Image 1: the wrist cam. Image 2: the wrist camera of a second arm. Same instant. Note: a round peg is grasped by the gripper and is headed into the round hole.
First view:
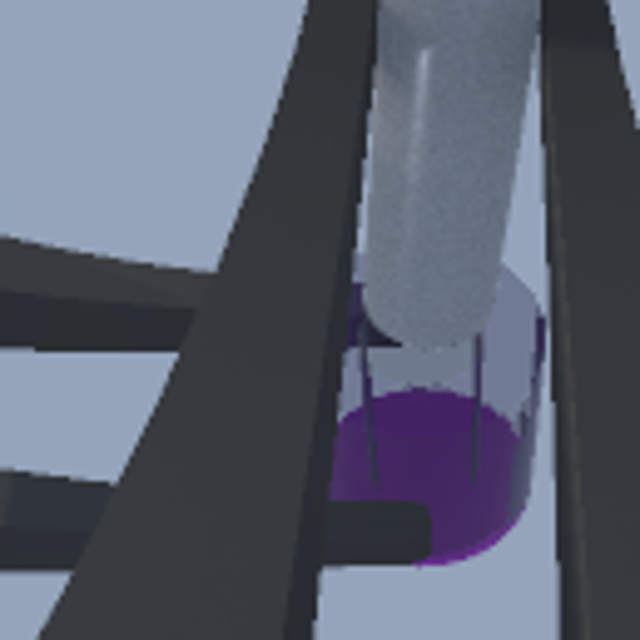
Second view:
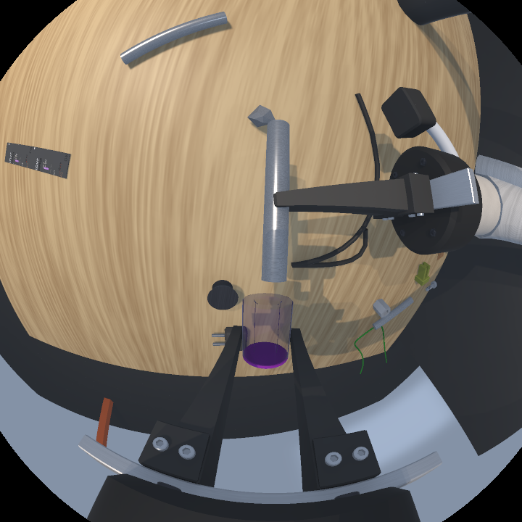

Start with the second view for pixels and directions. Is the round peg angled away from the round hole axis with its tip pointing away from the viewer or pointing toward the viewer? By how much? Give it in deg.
Toward, 4°
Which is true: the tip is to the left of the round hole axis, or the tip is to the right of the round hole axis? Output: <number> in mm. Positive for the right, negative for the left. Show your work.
Tip at [274, 280], round hole at [267, 300]
Gap along the axis ≈ 11.6 mm
Pushed straight in, it lands at [273, 299]
Its miss has a component of 5.1 px to the right
Scale that way ≈ 1.77 px/mm
Offset = 5.1 / 1.77 = 2.9 mm
Answer: 2.9
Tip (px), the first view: [428, 297]
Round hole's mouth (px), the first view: [420, 332]
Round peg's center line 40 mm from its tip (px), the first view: [456, 38]
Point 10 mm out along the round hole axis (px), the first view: [419, 284]
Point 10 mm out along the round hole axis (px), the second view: [268, 283]
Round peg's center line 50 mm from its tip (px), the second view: [277, 191]
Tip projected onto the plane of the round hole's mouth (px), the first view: [429, 353]
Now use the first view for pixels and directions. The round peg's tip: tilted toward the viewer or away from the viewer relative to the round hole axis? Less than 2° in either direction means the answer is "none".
none
